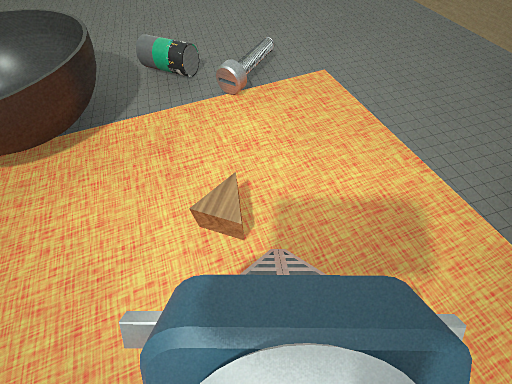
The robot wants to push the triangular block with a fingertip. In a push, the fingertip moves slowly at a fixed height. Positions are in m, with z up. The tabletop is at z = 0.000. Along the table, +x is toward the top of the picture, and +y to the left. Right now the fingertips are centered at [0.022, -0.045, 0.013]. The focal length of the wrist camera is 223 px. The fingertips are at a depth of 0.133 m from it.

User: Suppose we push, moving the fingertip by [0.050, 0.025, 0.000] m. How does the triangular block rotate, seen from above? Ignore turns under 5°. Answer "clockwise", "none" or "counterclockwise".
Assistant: counterclockwise

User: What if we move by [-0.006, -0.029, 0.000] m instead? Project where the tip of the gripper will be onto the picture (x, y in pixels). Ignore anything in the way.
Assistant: [328, 265]

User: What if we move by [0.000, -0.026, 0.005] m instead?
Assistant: [324, 251]
